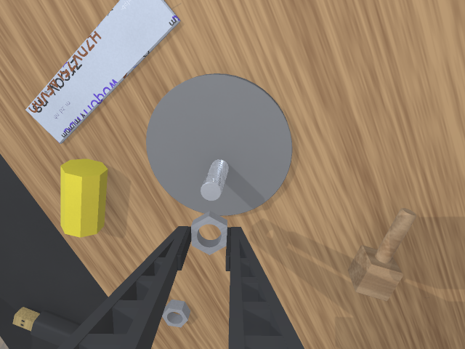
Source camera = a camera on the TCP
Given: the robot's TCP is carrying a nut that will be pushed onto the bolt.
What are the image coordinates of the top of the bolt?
(210,191)
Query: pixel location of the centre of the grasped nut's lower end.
(210,229)
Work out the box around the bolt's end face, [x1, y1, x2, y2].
[200, 182, 221, 201]
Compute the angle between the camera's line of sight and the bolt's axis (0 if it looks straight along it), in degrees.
27°
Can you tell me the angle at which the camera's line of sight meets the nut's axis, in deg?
21°
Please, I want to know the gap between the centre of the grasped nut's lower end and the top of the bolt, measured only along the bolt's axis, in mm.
1.6 mm
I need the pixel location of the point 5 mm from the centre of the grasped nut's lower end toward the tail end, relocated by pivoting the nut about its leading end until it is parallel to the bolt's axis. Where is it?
(208,236)
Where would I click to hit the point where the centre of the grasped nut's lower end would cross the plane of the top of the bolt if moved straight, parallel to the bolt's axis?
(211,226)
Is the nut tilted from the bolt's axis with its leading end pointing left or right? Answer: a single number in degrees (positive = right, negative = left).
-2
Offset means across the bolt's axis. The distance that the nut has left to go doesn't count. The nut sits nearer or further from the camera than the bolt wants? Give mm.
Further, 14.2 mm.
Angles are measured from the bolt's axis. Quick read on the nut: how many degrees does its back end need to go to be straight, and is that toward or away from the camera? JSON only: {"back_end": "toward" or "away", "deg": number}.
{"back_end": "away", "deg": 13}
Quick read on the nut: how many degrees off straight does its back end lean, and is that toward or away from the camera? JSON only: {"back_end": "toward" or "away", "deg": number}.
{"back_end": "toward", "deg": 13}
